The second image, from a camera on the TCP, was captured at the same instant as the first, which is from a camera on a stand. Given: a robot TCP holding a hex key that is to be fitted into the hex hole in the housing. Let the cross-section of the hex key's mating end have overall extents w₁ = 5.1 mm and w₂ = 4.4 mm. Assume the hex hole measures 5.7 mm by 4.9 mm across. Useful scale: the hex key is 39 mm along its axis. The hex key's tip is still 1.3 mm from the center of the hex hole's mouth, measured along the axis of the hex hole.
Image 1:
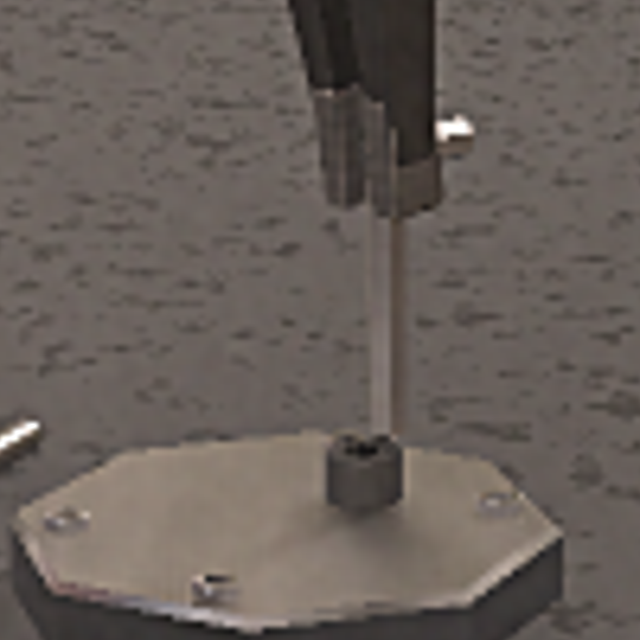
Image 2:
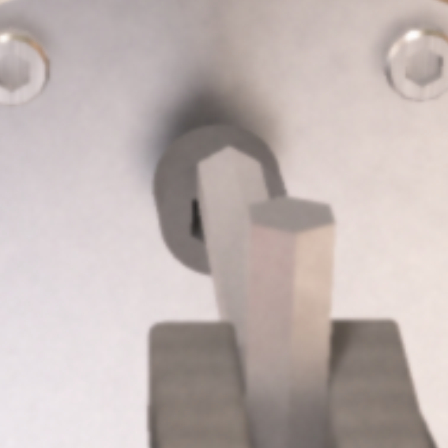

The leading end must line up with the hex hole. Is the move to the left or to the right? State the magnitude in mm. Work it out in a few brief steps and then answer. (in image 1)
Leading end at (386, 433), hex hole at (363, 450)
Gap along the axis ≈ 1.3 mm
Pushed straight in, it lands at (386, 443)
Its miss has a component of 22.6 px to the right
Scale that way ≈ 8.0 px/mm
Offset = 22.6 / 8.0 = 2.8 mm
=> 2.8 mm left
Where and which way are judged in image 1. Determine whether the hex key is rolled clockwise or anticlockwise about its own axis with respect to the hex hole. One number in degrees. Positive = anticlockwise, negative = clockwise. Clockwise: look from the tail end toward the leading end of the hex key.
1
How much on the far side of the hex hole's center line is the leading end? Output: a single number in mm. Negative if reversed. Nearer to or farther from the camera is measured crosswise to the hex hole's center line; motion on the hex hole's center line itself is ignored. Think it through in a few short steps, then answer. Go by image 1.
Image 1: leading end at (386, 433), hex hole at (363, 450)
Image 2: leading end at (228, 177), hex hole at (225, 217)
Let g be the gap along the axis, d the offset away from image 1's camera, and s the offset to the right in image 1
s ≈ 2.8 mm
In image 1 it looks 2.0 mm out along the axis: 0.95 g + 0.32 d = 2.0
In image 2 it looks -2.7 mm out along the axis: 0.42 g - 0.74 d - 0.53 s = -2.7
Solving: g = 1.3 mm, d = 2.4 mm
=> 2.4
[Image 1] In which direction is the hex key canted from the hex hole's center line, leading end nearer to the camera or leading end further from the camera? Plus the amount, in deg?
1° nearer
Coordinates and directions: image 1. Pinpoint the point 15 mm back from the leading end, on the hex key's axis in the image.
(386, 316)
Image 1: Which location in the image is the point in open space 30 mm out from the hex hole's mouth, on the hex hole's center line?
(364, 216)
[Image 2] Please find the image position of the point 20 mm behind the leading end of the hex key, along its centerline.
(254, 298)
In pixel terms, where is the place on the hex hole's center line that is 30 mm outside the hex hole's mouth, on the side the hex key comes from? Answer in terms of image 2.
(276, 423)
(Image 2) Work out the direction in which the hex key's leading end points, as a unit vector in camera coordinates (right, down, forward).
[-0.01, -0.45, 0.89]
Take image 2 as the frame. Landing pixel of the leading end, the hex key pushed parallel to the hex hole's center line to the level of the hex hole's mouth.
(226, 170)
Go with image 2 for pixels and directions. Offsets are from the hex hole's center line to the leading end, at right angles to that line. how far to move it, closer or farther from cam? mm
farther, 3.6 mm
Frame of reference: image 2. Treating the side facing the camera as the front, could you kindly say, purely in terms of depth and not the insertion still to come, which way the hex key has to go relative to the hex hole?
Toward the back
